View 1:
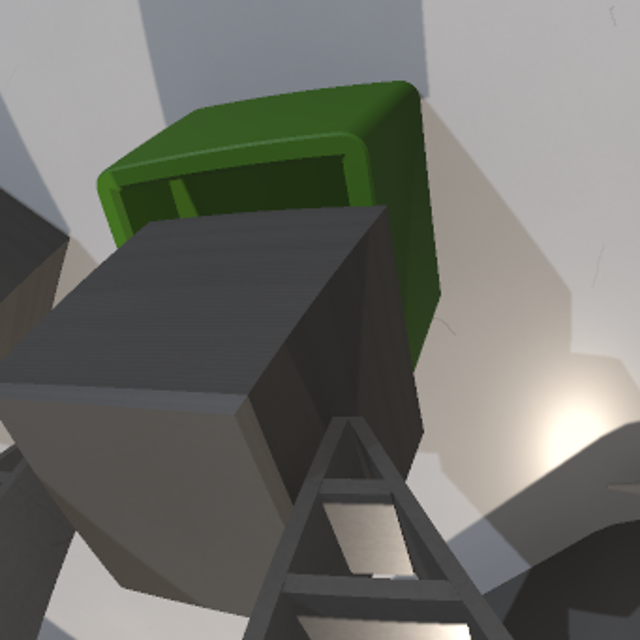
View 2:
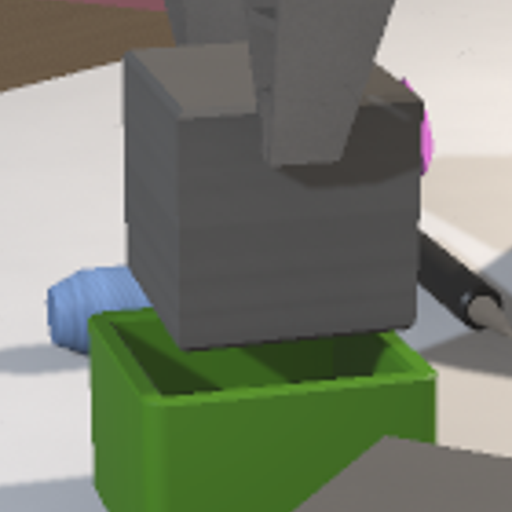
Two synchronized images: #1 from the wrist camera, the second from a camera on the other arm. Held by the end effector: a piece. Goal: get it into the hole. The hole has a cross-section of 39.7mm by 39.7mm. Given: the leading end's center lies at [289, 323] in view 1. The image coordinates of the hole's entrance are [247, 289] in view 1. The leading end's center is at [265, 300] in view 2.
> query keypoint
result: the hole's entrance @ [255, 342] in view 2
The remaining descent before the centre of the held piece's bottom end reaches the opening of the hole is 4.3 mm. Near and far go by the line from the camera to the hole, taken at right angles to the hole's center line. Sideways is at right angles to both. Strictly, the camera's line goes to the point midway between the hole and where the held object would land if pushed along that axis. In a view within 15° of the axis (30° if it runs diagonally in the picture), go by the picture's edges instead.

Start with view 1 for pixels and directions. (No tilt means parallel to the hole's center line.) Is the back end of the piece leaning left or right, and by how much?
Left, 3°
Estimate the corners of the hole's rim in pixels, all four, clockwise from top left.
[115, 193], [339, 161], [383, 385], [188, 384]
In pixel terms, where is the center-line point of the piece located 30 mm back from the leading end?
[195, 463]
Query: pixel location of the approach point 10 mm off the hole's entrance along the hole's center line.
[221, 324]
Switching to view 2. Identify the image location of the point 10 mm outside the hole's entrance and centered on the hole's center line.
[255, 284]
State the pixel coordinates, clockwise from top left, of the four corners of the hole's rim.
[112, 317], [333, 297], [410, 369], [166, 394]
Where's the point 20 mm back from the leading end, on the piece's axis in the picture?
[266, 187]
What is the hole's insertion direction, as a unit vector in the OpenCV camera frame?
[0.01, 0.95, 0.31]
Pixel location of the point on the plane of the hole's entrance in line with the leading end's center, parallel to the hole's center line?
[265, 325]
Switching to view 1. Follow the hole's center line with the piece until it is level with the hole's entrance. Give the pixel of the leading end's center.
[299, 308]
